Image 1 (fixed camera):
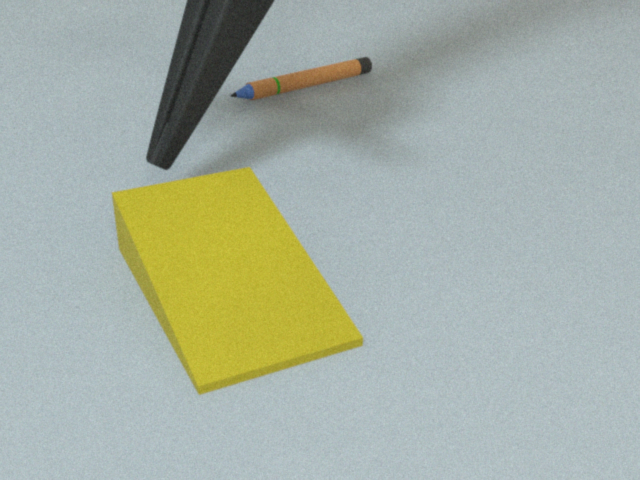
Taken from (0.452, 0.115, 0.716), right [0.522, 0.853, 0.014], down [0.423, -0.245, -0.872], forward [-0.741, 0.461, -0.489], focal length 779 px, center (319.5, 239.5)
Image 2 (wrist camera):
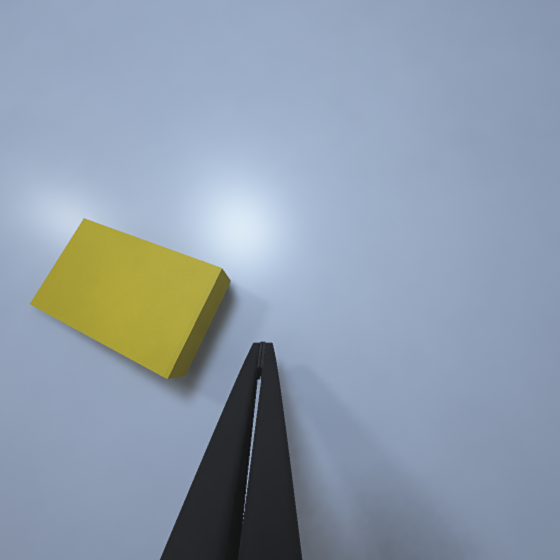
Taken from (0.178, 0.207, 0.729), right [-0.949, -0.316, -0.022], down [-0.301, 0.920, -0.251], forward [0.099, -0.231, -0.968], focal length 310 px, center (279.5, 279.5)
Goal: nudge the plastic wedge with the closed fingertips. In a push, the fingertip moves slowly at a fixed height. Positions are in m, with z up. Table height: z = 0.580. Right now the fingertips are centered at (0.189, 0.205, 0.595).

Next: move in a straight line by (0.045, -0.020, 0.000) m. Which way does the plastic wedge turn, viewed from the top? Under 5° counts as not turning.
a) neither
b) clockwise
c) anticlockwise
c
